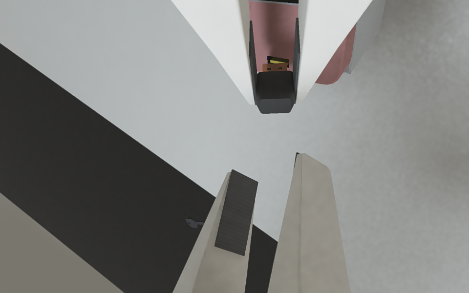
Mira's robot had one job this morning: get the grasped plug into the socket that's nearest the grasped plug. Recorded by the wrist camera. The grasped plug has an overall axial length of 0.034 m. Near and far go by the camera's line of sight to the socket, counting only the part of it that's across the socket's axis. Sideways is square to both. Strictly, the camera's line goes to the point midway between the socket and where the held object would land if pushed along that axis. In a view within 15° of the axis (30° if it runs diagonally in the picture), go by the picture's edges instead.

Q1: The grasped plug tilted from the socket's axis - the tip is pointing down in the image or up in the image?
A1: Up

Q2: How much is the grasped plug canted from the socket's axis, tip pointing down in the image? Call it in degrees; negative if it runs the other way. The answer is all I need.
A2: -20

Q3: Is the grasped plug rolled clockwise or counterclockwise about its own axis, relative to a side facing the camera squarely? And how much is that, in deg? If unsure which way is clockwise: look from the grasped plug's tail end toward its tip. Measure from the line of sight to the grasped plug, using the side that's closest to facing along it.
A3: 0°

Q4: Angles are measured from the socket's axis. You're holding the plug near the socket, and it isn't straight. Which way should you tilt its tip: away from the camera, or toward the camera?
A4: toward
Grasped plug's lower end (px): (274, 67)
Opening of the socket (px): (278, 61)
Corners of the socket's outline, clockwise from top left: (267, 55), (289, 59), (289, 68), (267, 64)
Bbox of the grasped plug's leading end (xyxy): [262, 62, 286, 71]
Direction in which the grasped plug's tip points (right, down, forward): [0.08, -0.66, 0.75]
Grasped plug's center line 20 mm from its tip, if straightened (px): (255, 85)
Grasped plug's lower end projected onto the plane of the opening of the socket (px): (279, 62)
